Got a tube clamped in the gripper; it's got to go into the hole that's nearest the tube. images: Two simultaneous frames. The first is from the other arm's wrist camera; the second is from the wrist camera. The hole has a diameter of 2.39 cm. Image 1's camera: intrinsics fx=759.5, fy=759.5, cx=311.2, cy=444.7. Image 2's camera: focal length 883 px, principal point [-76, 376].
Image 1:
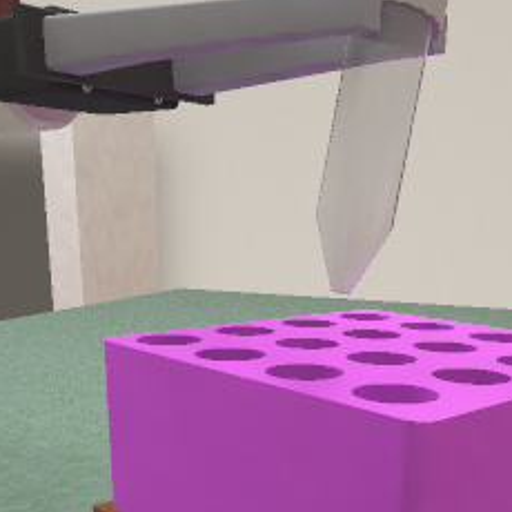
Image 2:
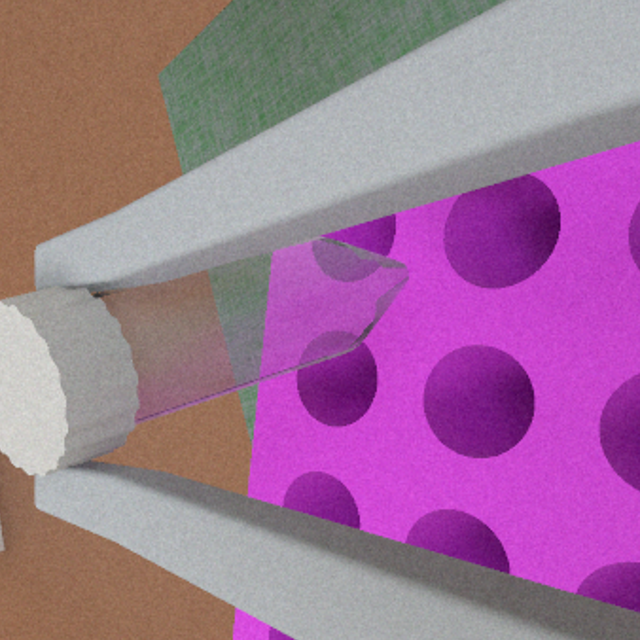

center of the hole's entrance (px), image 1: [304, 371]
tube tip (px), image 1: [340, 292]
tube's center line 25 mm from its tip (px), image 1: [356, 207]
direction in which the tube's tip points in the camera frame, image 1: [-0.19, 0.98, 0.11]
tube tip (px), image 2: [395, 274]
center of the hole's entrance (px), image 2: [498, 230]
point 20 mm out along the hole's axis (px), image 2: [433, 223]
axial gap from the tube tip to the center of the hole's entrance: 23.4 mm
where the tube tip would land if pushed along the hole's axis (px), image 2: [472, 279]
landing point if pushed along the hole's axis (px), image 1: [337, 369]

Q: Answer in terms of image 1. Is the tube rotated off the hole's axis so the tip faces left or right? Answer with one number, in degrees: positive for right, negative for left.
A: -9

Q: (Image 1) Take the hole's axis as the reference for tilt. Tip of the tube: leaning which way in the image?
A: Left

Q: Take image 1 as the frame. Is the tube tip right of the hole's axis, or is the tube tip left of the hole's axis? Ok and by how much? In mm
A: 10.2 mm right

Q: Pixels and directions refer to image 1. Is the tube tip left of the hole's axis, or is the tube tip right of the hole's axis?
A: right

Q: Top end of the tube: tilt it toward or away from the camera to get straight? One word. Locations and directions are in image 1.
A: toward

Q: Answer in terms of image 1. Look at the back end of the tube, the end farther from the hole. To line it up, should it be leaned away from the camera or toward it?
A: Toward it

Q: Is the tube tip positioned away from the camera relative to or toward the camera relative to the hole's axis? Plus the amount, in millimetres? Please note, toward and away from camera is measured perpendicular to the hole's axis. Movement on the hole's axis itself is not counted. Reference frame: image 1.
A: 4.3 mm away

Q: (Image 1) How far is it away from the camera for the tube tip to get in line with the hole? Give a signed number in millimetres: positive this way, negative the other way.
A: -4.3

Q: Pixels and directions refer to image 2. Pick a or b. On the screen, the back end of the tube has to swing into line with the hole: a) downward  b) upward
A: b

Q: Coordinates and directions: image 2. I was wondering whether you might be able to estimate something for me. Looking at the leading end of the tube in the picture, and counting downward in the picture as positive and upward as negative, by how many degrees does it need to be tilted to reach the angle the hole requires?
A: +14°
